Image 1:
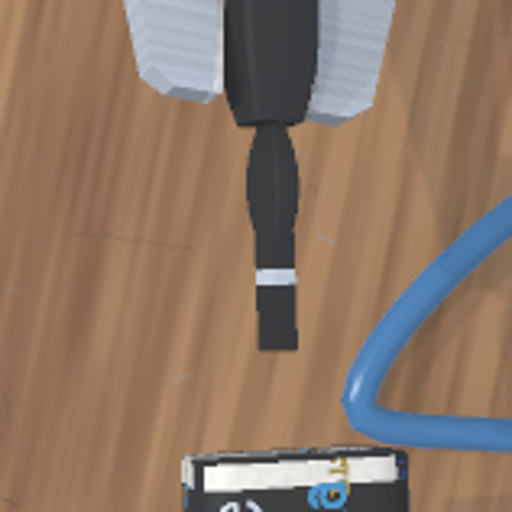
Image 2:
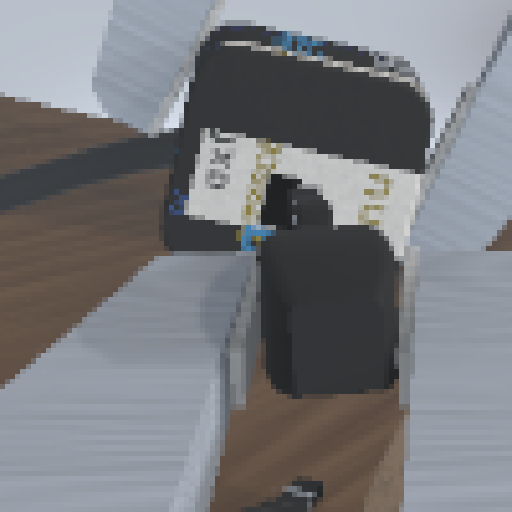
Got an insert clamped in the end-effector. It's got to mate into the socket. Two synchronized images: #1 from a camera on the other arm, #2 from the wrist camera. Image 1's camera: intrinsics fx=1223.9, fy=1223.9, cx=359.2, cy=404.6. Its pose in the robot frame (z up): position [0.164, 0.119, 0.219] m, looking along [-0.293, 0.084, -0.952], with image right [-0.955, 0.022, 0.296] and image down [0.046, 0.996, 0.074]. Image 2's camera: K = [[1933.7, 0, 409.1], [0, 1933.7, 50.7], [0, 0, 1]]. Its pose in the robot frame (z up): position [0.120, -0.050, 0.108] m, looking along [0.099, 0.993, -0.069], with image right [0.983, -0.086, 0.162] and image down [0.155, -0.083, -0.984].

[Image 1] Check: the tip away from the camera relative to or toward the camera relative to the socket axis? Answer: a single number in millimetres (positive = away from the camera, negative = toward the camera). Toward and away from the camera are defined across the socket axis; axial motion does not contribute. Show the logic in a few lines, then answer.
Image 1: tip at (277, 351), socket at (294, 451)
Image 2: tip at (305, 214), socket at (280, 202)
Let g be the gap along the axis, d the offset away from image 1's camera, and s the offset to the right in image 1
s ≈ -1.4 mm
In image 1 it looks 11.7 mm out along the axis: 1.0 g + 0.05 d = 11.7
In image 2 it looks 1.2 mm out along the axis: 0.24 g + 0.88 d - 0.4 s = 1.2
Solving: g = 11.8 mm, d = -2.5 mm
=> -2.5

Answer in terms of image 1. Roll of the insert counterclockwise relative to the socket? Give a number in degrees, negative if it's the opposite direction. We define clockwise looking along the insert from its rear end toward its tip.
16

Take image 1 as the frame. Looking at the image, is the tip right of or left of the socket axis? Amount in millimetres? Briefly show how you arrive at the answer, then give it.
Tip at (277, 351), socket at (294, 451)
Gap along the axis ≈ 11.8 mm
Pushed straight in, it lands at (282, 452)
Its miss has a component of 11.9 px left
Scale that way ≈ 8.51 px/mm
Offset = 11.9 / 8.51 = 1.4 mm
=> 1.4 mm left

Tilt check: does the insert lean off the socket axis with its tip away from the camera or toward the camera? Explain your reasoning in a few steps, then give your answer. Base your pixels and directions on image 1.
Tip at (277, 351)
30 mm back along its center line: (268, 89)
If it were straight, that would be at (266, 93)
The difference has a component of 5.0 px toward the camera
At about 2.16 px/mm, that's 5.0 / 2.16 = 2.3 mm
Its rear end leans asin(2.3 / 30) = 4° that way, so its tip points away from the camera
=> Away

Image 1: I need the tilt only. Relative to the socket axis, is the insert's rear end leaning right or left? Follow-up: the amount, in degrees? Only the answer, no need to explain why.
1° right
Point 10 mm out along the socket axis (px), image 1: (290, 367)
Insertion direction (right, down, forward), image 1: [0.04, 1.00, 0.01]
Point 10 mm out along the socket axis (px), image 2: (280, 227)
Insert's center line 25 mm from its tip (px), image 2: (318, 267)
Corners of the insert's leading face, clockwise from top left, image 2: (288, 188), (319, 186), (322, 239), (292, 241)
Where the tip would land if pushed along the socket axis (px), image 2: (303, 184)
